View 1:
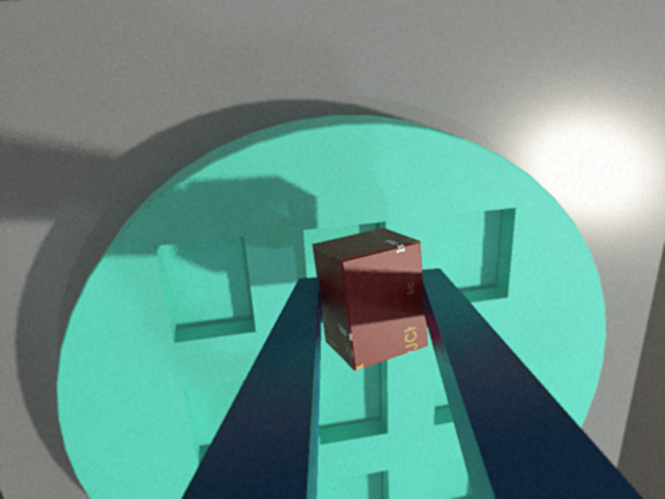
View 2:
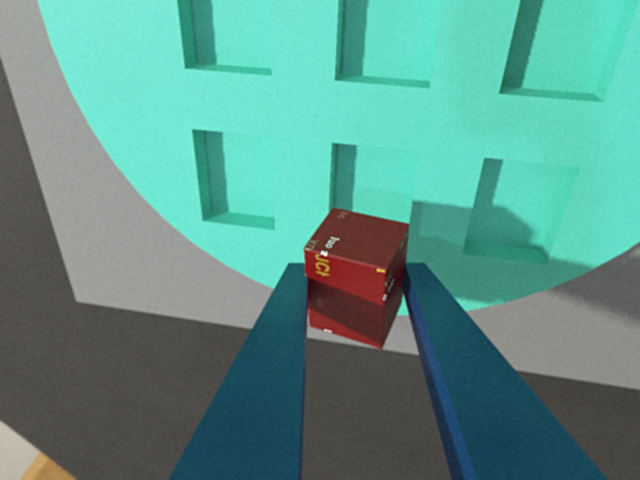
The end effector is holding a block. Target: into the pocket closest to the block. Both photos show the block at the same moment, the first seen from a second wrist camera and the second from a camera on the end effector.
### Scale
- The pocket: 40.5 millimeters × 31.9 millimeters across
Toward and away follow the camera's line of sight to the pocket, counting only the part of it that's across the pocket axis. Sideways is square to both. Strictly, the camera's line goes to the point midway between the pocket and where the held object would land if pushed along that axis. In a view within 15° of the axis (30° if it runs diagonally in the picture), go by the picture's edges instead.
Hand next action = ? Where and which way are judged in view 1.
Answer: Swing the block's tail end 15° left, pivoting on its leading end. Roll it 2° clockwise, as seen from its tail end. Move the block 9 mm to the far side. Then push it straight in.
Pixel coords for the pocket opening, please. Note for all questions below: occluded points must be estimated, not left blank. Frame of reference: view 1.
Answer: (347, 274)
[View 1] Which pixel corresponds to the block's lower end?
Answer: (353, 284)
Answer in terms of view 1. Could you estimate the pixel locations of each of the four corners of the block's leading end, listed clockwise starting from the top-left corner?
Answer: (312, 244), (381, 228), (390, 319), (326, 339)
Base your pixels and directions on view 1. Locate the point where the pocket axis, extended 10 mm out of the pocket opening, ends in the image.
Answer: (352, 285)
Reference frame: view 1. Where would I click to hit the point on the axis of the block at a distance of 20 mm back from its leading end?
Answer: (381, 302)
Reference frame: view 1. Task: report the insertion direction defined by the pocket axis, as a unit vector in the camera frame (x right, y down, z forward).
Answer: [-0.18, -0.36, 0.92]
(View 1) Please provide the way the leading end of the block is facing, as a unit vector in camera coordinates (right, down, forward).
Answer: [-0.39, -0.21, 0.90]
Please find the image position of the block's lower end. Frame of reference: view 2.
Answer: (369, 255)
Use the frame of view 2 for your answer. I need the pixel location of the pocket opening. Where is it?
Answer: (370, 197)
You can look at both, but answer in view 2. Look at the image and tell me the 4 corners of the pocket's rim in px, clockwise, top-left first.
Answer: (331, 142), (420, 151), (405, 246), (327, 236)
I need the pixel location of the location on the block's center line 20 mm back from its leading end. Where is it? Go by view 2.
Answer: (348, 293)
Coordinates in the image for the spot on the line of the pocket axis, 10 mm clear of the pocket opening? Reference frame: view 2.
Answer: (367, 209)
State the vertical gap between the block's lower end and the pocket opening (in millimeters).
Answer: 27 mm
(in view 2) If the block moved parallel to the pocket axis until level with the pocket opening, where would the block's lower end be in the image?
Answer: (376, 217)
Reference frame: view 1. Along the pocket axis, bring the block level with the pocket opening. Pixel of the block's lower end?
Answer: (338, 255)
